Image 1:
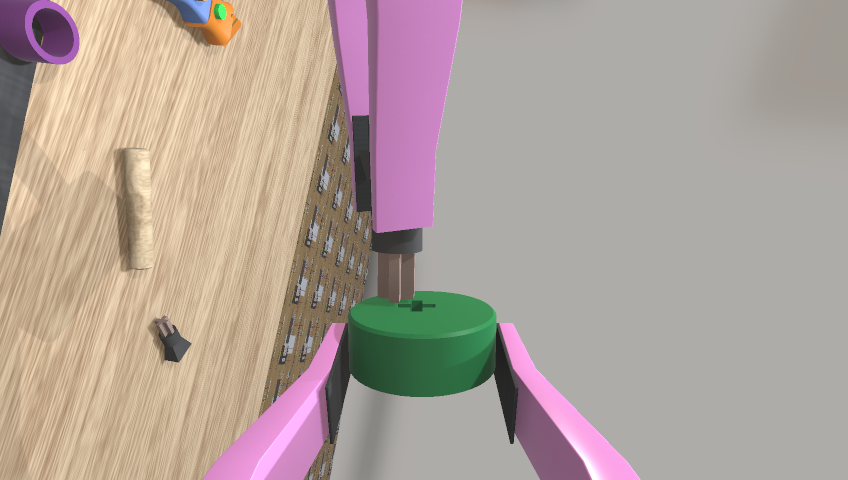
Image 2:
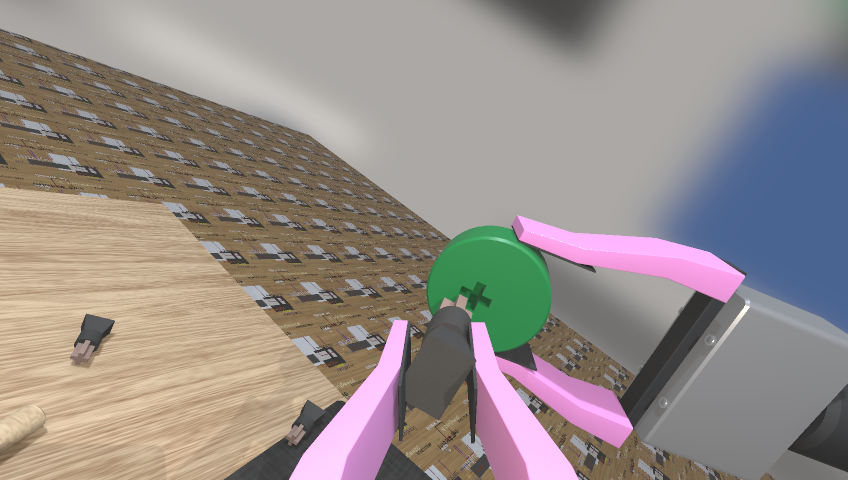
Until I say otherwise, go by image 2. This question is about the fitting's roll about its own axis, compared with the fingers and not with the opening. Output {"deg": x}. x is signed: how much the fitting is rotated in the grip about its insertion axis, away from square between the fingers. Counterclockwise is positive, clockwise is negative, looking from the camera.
{"deg": -26.2}
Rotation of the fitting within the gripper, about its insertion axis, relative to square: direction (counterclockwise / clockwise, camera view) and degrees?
clockwise, 26.2°
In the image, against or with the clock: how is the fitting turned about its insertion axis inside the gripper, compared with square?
with the clock
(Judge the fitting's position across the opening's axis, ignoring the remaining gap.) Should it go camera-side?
Yes.
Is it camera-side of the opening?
No.
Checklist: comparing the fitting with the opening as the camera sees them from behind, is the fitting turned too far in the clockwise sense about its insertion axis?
Yes
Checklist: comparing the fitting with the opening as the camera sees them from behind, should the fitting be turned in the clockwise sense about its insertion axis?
No
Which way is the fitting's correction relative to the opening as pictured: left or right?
Right
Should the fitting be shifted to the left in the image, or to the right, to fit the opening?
It should be shifted to the right.
